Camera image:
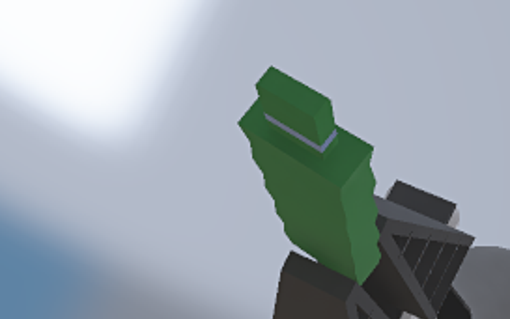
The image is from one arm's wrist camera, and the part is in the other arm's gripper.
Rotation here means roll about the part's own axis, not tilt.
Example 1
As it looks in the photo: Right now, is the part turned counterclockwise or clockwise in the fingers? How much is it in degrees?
Clockwise, 9.7°
